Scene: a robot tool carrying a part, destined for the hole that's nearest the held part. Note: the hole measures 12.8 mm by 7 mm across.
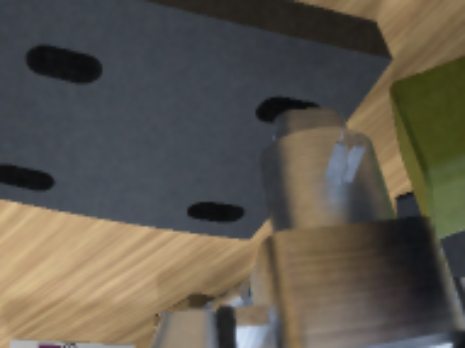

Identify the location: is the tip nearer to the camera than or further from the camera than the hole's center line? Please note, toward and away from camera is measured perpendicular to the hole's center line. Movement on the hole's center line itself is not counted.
nearer
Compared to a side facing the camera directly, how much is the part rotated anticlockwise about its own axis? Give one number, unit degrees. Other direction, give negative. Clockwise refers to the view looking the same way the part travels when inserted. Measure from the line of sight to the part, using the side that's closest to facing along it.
-20
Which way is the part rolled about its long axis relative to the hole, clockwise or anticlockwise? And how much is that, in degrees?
anticlockwise, 18°
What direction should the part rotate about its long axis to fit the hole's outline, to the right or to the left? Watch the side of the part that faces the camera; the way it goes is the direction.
right
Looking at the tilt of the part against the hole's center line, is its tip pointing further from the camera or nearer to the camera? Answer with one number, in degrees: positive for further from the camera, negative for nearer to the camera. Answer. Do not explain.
0
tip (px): (307, 121)
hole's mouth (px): (289, 112)
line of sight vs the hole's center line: 50°
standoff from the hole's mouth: 8.4 mm
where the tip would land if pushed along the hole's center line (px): (298, 84)
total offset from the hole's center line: 7.2 mm
